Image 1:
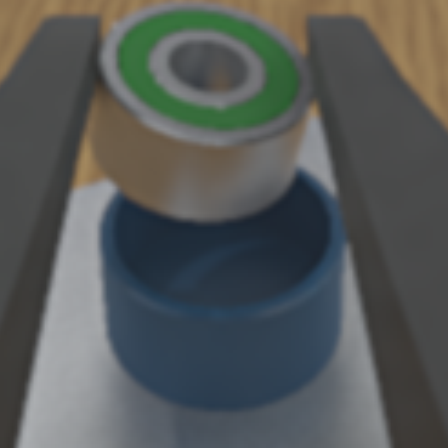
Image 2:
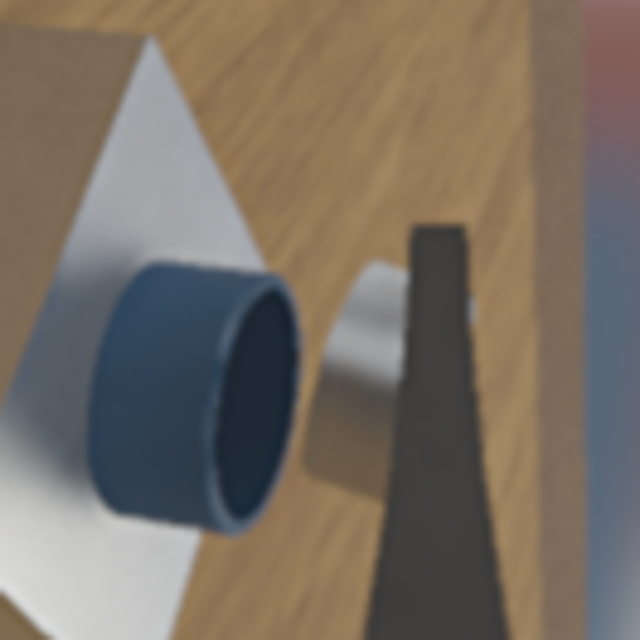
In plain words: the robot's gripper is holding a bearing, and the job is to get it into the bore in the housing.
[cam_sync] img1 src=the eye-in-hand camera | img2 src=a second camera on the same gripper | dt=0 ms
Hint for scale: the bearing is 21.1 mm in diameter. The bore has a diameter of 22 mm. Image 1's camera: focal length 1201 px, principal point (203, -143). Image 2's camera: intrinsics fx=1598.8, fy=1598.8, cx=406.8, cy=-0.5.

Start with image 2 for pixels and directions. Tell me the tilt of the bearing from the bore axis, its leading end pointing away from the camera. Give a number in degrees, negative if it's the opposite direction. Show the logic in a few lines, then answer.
If it were straight, the bearing would be seen about 73° from end-on
It's seen about 78° from end-on
Its rear end leans 78 - 73 = 5° farther from the camera, so its leading end points closer to the camera
Final answer: -5

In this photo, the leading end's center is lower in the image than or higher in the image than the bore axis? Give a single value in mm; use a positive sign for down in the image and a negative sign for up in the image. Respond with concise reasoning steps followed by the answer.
Leading end at (345, 369), bore at (259, 402)
Gap along the axis ≈ 7.9 mm
Pushed straight in, it lands at (268, 358)
Its miss has a component of 44.8 px up in the image
Scale that way ≈ 10.73 px/mm
Offset = 44.8 / 10.73 = 4.2 mm
Final answer: -4.2

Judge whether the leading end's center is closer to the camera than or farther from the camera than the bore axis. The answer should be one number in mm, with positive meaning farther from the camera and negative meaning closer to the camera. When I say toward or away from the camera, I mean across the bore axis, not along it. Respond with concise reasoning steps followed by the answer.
Image 2: leading end at (345, 369), bore at (259, 402)
Image 1: leading end at (192, 140), bore at (221, 223)
Let g be the gap along the axis, d the offset away from image 2's camera, and s the offset downward in image 2
s ≈ -4.2 mm
In image 2 it looks 7.6 mm out along the axis: 0.94 g + 0.34 d = 7.6
In image 1 it looks -2.7 mm across the axis (right is positive): 0.67 d + 0.74 s = -2.7
Solving: g = 7.9 mm, d = 0.6 mm
Final answer: 0.6

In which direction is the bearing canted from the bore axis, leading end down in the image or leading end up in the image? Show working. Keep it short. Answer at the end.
Leading end at (345, 369)
10 mm back along its center line: (444, 402)
If it were straight, that would be at (446, 382)
The difference has a component of 19.5 px down in the image
At about 10.99 px/mm, that's 19.5 / 10.99 = 1.8 mm
Its rear end leans asin(1.8 / 10) = 10° that way, so its leading end points up in the image
Final answer: up

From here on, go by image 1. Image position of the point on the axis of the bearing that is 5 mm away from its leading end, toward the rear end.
(200, 101)

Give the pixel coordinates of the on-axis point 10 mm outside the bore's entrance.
(220, 143)

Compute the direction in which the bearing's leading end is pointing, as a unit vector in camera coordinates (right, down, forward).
[-0.16, 0.86, 0.48]

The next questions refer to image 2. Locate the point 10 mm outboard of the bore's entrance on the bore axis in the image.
(359, 417)

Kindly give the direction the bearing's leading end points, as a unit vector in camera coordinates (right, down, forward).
[-0.94, -0.25, 0.24]

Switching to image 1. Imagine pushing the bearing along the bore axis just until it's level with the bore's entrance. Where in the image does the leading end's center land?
(194, 201)

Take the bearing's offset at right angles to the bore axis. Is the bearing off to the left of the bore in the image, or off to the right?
It's off to the left.

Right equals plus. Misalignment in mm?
-2.7 mm
